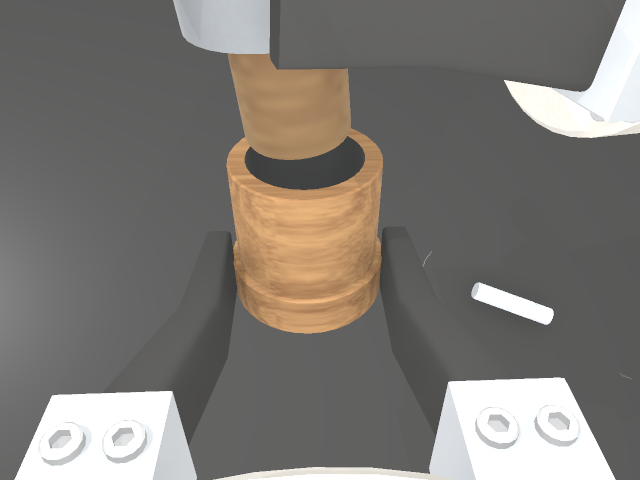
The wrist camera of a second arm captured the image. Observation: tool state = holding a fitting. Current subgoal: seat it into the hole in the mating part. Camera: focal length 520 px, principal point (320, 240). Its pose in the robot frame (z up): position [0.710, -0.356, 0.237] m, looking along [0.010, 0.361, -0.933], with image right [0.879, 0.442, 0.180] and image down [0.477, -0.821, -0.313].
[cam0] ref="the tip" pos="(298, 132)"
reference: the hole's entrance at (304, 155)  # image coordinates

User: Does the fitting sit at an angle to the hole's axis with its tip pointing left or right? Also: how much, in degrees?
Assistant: 5° right

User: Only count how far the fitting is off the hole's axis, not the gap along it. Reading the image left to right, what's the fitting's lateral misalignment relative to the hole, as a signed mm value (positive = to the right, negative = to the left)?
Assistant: -1.1 mm

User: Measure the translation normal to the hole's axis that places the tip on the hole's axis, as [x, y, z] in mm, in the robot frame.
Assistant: [1.9, -1.7, 1.7]

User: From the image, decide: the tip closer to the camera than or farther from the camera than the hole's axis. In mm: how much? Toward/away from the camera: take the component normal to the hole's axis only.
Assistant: 2.8 mm farther

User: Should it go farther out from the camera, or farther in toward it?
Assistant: Farther in toward the camera, 2.8 mm.

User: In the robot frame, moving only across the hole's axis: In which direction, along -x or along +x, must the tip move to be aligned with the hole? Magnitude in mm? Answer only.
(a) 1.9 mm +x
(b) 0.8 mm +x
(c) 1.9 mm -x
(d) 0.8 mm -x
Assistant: a

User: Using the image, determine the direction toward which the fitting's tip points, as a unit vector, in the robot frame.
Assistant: [0.44, -0.33, -0.83]

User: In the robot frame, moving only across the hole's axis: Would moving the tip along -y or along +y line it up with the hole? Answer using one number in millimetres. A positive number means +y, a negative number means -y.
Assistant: -1.7

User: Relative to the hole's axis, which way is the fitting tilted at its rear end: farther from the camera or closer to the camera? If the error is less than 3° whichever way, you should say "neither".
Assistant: neither

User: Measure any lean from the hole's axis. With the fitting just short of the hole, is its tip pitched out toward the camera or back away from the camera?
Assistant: Back away from the camera

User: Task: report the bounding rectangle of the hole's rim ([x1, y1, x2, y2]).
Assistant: [244, 127, 365, 189]

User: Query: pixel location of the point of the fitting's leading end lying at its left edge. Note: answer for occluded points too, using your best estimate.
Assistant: (248, 137)

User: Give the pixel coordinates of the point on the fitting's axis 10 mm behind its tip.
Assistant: (292, 84)

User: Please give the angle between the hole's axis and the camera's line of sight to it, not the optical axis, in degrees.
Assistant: 60

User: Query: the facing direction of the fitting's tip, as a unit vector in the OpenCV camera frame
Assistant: [0.09, 0.75, 0.66]

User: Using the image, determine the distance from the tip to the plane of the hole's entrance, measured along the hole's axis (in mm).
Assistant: 3.7

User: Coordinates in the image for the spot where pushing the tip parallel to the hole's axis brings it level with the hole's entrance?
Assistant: (299, 149)

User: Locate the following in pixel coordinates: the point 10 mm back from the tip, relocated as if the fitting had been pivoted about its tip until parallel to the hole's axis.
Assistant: (296, 83)

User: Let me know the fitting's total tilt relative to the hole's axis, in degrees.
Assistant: 5

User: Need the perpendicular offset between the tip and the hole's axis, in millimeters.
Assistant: 3.0
